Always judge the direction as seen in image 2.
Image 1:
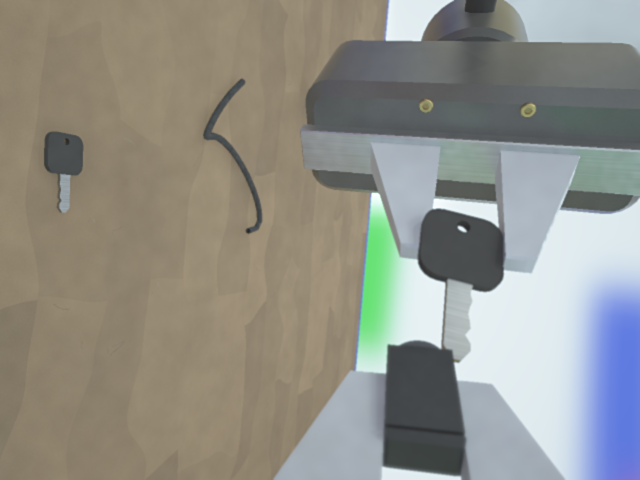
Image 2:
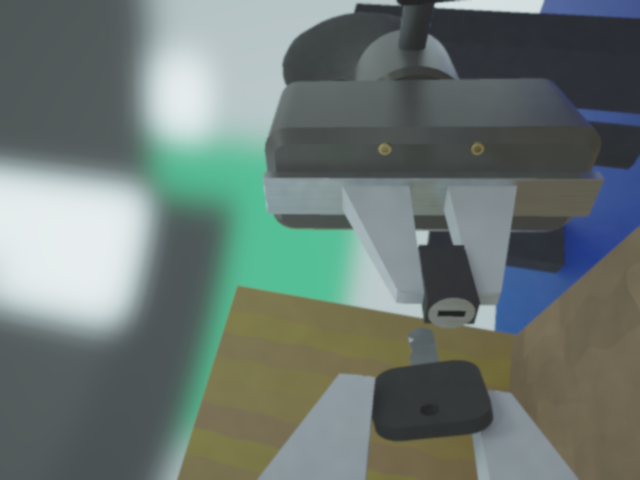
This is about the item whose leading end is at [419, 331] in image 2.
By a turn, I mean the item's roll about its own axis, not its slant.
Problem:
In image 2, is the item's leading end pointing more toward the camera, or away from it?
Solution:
away

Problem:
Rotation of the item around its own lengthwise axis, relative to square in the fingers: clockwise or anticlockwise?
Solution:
anticlockwise
